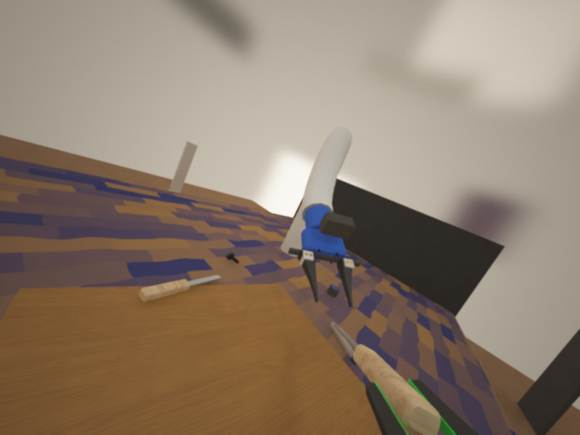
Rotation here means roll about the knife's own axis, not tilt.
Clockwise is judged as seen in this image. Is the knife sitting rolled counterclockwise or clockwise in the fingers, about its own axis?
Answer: clockwise
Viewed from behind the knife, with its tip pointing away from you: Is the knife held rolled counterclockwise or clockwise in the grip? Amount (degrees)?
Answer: 30.8° clockwise
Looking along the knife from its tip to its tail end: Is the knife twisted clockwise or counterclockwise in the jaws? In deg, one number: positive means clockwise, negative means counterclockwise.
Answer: -30.8
